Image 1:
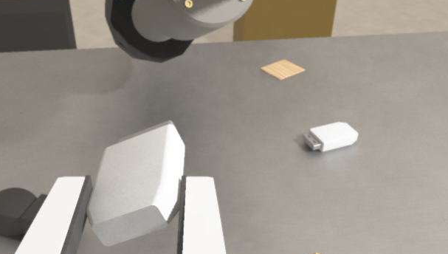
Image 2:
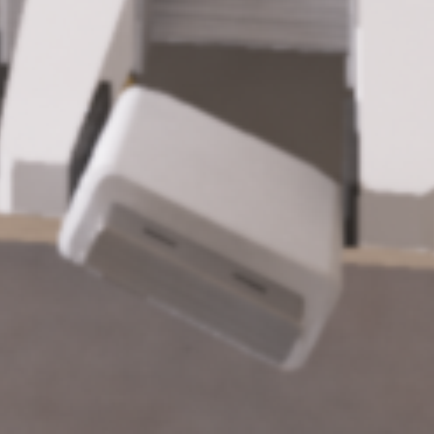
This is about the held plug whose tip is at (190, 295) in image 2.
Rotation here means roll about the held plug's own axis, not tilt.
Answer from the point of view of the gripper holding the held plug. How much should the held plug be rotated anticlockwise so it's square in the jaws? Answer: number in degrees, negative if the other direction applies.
-23
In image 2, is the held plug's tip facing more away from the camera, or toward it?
Toward
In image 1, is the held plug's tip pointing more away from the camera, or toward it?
Away
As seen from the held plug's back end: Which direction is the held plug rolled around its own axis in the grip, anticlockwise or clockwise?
Anticlockwise
